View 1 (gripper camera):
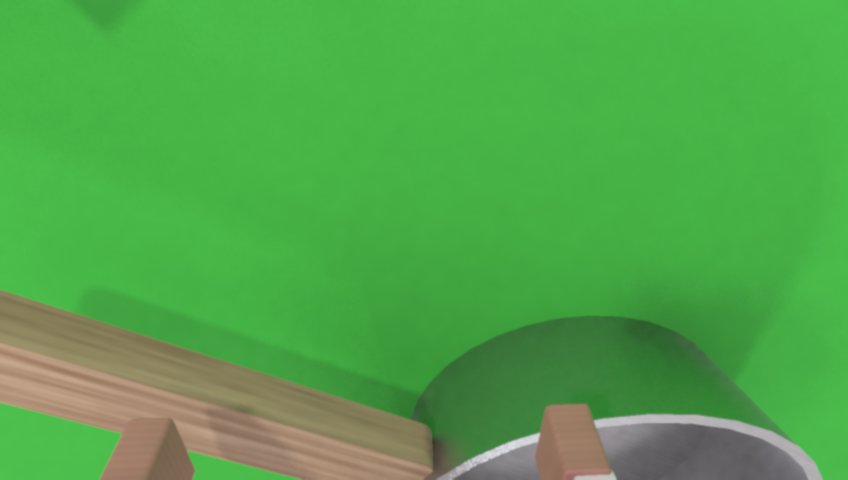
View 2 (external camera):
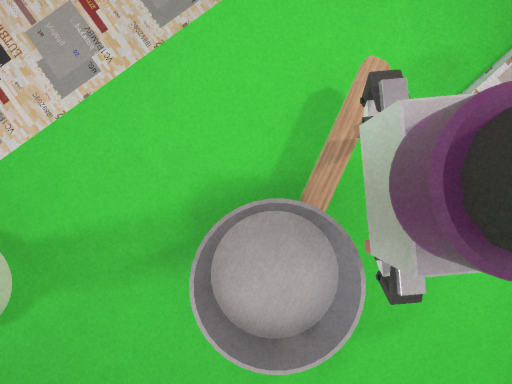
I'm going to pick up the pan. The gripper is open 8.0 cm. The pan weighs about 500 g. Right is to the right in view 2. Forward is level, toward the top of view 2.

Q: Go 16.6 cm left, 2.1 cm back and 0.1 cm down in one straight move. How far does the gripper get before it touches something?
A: All the way
